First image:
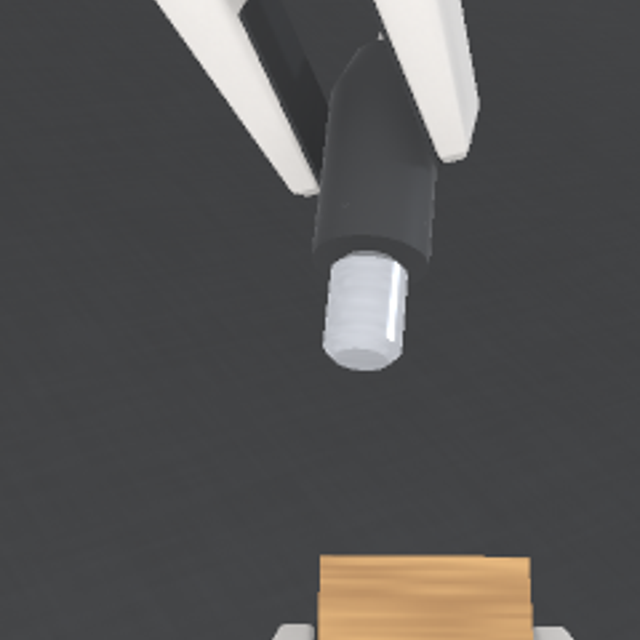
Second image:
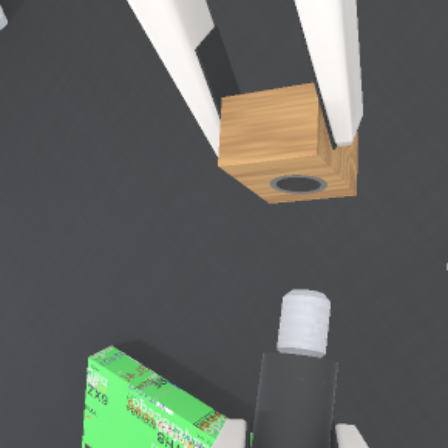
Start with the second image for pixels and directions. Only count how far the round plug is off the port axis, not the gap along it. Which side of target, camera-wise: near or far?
Near.
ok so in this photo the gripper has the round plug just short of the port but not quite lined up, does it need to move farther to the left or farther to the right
farther to the left
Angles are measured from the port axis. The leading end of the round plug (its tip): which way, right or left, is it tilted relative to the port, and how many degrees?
Right, 5°
